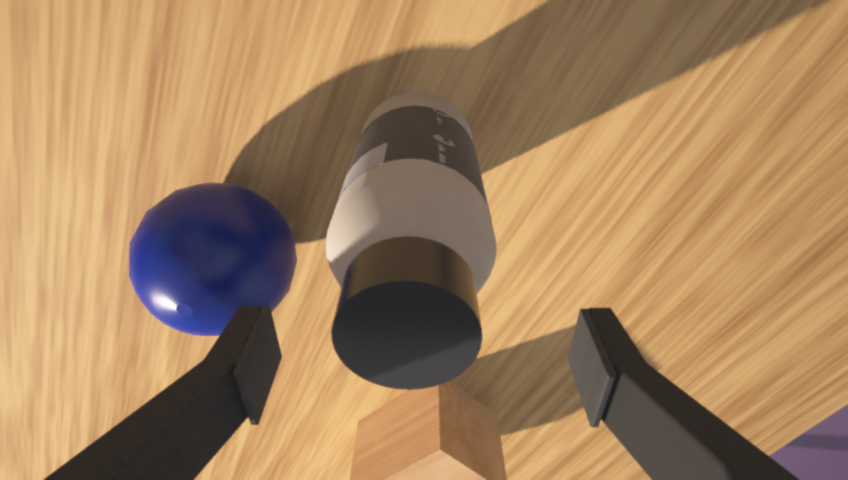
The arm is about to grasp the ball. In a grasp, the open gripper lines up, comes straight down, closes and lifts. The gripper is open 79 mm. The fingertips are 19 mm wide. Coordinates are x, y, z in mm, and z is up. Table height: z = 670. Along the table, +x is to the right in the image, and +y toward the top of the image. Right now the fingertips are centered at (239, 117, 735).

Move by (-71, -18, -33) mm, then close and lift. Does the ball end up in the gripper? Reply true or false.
true

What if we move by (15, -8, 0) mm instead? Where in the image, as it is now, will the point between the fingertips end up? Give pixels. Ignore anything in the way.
(478, 354)

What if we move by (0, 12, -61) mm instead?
(425, 189)

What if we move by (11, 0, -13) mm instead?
(464, 300)

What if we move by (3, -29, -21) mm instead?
(433, 351)

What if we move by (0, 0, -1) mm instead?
(424, 331)

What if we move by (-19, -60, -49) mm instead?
(381, 354)

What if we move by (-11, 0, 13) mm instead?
(380, 370)
